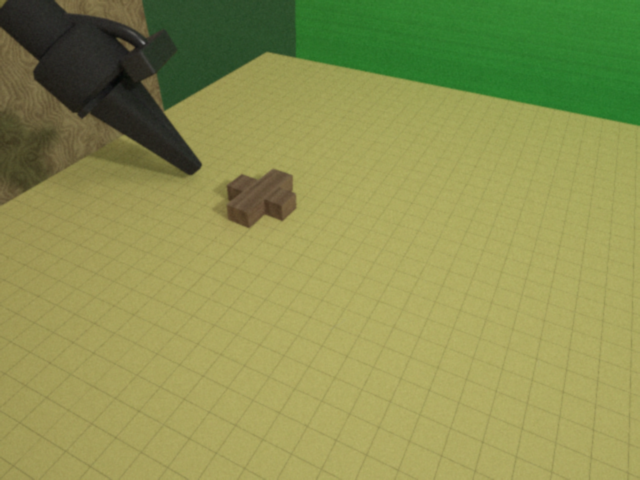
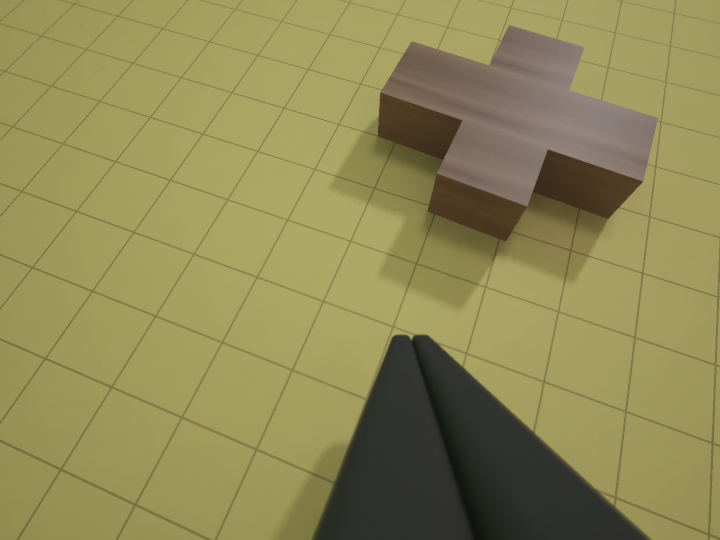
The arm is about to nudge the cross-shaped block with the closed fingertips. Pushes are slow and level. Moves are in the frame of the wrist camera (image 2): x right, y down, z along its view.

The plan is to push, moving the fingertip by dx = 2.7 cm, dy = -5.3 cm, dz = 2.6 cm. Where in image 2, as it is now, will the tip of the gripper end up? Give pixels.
[493, 168]

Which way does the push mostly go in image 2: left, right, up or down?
up

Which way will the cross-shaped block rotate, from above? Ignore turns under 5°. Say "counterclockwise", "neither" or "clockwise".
neither
